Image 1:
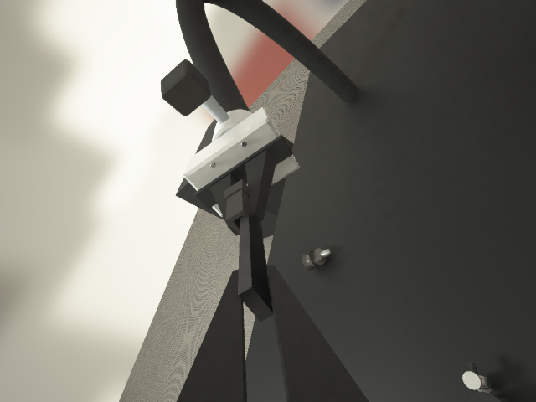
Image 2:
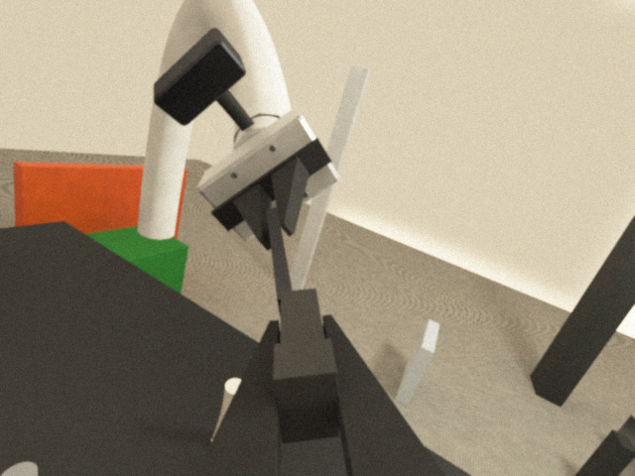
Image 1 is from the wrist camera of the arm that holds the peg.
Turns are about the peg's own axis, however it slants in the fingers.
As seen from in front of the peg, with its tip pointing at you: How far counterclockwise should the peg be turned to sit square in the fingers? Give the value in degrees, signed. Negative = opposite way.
28

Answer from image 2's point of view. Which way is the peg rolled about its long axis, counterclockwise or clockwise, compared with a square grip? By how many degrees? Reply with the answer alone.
28° clockwise

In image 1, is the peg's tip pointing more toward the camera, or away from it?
Away

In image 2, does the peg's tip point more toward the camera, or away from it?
Toward

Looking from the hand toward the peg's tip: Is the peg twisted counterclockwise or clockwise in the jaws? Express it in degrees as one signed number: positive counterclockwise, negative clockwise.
28

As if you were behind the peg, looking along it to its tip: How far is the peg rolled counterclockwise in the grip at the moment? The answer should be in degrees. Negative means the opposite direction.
28
